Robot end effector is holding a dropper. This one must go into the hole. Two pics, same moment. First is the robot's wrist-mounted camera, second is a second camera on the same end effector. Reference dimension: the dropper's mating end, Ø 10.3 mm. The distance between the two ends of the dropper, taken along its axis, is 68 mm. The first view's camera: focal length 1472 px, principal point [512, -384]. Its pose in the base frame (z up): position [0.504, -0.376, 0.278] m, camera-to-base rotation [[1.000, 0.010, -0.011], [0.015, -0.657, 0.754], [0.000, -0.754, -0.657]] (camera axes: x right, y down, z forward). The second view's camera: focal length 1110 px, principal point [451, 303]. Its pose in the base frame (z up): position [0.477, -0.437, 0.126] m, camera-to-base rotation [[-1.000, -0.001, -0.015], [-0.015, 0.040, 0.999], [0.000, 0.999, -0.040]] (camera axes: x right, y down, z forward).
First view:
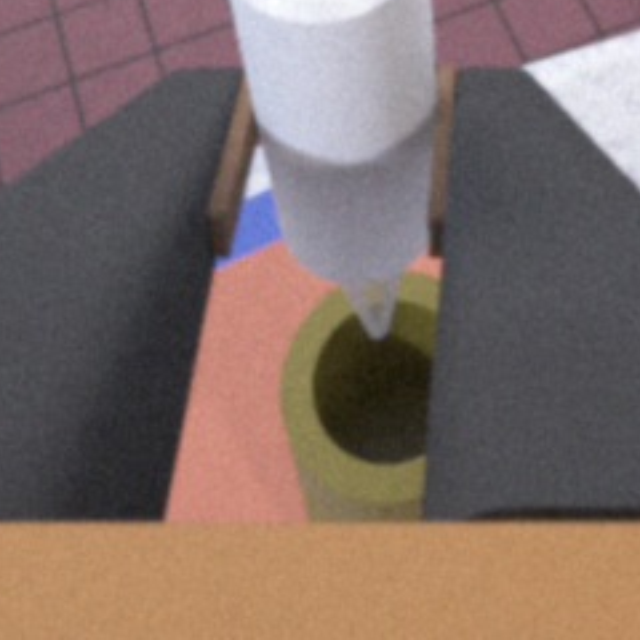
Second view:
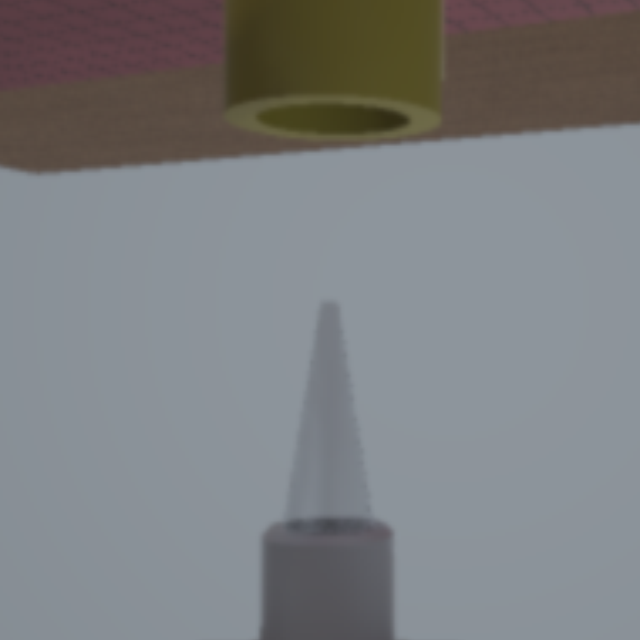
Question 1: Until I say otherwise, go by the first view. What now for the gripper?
Shift the dropper 3 mm farther from the camera. Then push it straight in.
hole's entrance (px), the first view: [390, 379]
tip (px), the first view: [377, 327]
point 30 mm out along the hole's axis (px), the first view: [374, 258]
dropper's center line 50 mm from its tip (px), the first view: [341, 62]
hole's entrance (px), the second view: [333, 120]
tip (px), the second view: [329, 301]
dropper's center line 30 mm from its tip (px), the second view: [328, 565]
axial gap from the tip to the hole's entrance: 22 mm
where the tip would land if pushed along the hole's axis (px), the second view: [330, 113]
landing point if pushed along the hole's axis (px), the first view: [389, 411]
